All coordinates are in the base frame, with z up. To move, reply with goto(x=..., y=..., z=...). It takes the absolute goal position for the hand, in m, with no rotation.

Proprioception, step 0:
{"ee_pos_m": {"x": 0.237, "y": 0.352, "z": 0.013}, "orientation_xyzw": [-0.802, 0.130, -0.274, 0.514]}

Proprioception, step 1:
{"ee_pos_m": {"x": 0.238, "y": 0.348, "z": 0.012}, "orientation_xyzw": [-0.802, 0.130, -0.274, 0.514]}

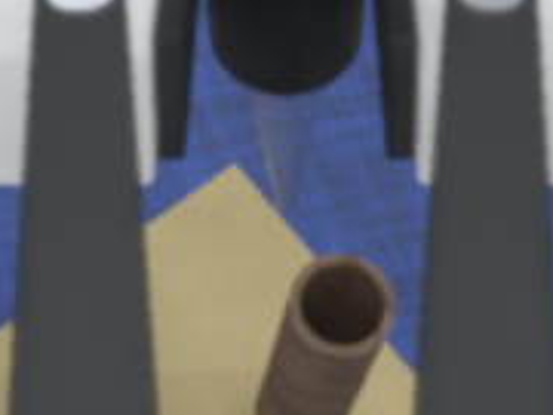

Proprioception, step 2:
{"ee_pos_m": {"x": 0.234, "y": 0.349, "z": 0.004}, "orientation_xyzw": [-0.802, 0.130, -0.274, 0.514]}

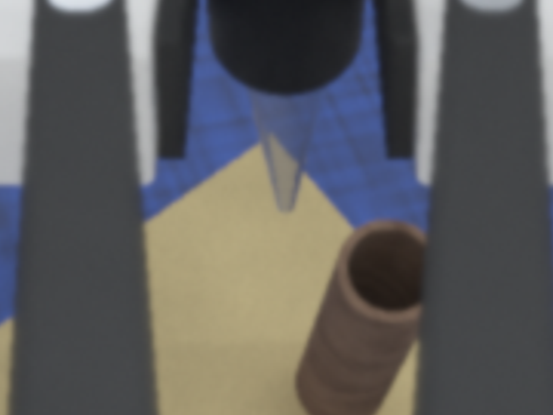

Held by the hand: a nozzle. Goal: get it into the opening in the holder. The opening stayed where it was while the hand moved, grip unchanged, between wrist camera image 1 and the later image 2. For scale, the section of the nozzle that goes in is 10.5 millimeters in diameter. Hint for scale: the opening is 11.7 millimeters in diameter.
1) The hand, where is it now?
{"x": 0.234, "y": 0.349, "z": 0.004}
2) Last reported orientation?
[-0.802, 0.130, -0.274, 0.514]
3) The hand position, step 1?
{"x": 0.238, "y": 0.348, "z": 0.012}
